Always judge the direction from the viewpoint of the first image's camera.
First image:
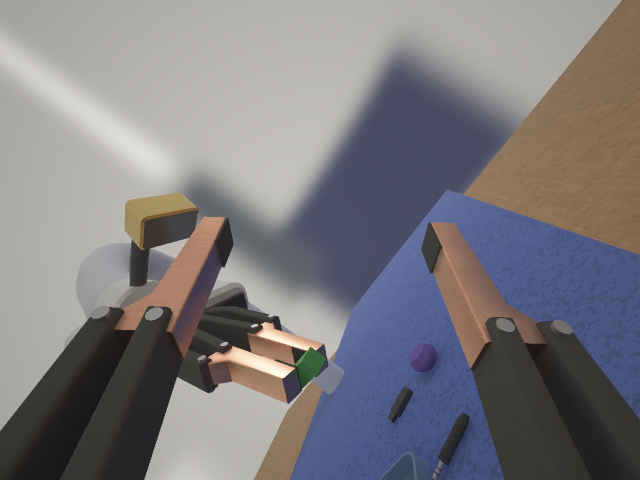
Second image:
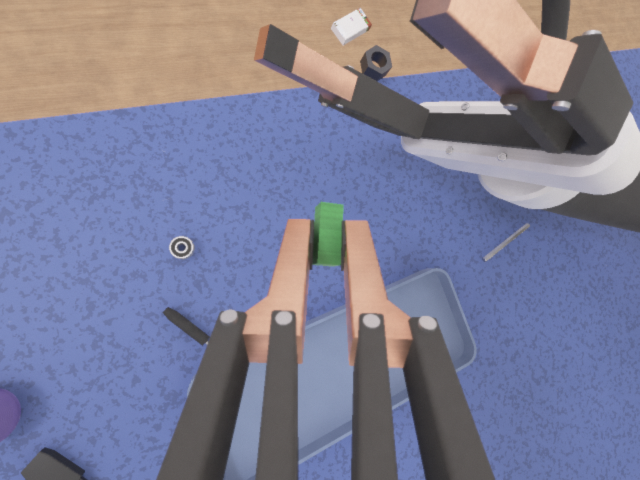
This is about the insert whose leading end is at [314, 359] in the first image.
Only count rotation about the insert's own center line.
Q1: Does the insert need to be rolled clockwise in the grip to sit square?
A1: Yes
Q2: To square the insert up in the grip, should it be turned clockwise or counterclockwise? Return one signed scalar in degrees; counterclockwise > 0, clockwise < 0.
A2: -15.9
